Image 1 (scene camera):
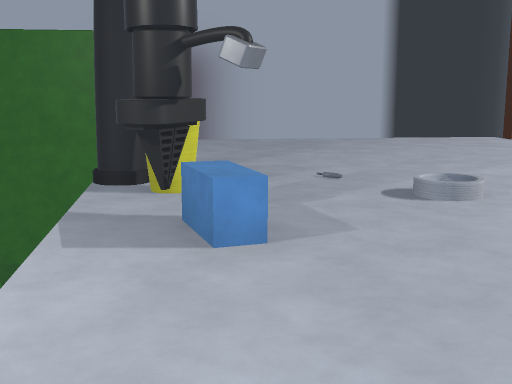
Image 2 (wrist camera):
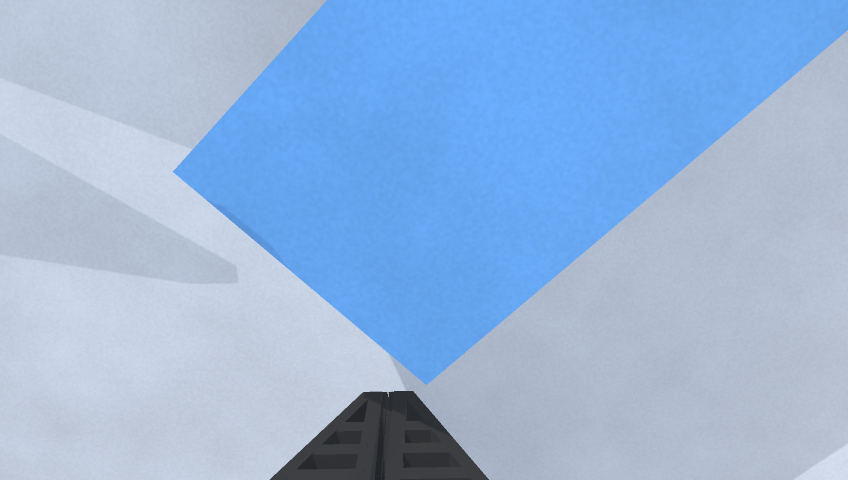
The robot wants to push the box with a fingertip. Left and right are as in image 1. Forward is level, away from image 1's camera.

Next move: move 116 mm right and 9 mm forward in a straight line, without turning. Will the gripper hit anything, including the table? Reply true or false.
true
